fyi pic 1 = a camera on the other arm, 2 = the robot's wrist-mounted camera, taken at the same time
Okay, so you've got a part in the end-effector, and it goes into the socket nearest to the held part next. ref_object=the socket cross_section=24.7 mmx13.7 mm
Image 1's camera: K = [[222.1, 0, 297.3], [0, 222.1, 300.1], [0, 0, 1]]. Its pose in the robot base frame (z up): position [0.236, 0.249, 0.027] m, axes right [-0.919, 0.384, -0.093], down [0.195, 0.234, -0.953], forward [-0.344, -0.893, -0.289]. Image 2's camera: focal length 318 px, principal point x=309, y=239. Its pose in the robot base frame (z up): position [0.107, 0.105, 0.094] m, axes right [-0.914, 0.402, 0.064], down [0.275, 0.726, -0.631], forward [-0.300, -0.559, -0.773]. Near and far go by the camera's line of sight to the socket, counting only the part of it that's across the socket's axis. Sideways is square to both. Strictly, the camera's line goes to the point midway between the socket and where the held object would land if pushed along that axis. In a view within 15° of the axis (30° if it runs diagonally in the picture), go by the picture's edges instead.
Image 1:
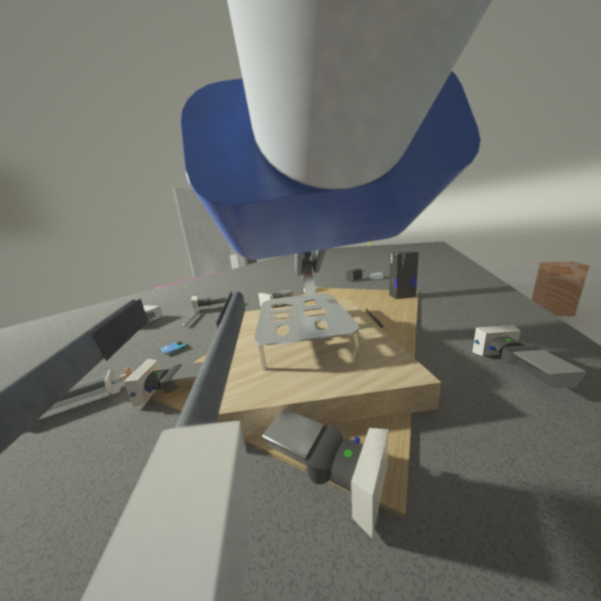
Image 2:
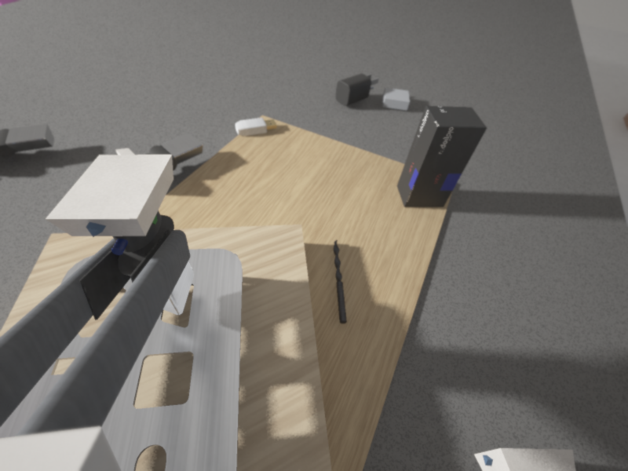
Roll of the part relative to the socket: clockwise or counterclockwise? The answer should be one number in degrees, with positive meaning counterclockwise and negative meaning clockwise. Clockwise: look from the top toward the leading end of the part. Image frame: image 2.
-6
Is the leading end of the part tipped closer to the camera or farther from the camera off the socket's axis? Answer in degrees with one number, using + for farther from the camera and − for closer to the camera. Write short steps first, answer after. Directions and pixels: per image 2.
If it were straight, the part would be seen about 34° from end-on
It's seen about 40° from end-on
Its top leans 40 - 34 = 6° farther from the camera, so its leading end points closer to the camera
Final answer: -6
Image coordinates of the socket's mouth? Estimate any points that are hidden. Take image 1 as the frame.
x=310, y=302
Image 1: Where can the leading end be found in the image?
x=310, y=293
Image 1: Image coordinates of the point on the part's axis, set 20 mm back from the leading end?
x=308, y=276
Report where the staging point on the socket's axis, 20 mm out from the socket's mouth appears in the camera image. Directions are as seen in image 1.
x=308, y=286
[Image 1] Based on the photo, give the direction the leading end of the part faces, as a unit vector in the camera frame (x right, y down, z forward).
[0.16, 0.97, 0.21]
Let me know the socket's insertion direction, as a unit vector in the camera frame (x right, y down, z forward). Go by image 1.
[0.09, 0.95, 0.29]
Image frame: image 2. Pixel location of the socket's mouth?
x=177, y=305
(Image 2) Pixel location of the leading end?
x=174, y=293
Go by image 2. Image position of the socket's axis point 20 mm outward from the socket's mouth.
x=165, y=284
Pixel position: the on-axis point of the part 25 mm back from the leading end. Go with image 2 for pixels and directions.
x=156, y=259
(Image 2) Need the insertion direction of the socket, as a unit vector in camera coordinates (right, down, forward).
[-0.06, 0.63, 0.77]
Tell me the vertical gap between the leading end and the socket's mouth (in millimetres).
11.8
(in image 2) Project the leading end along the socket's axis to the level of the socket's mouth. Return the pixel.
x=181, y=305
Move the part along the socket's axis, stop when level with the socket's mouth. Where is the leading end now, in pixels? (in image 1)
x=311, y=302
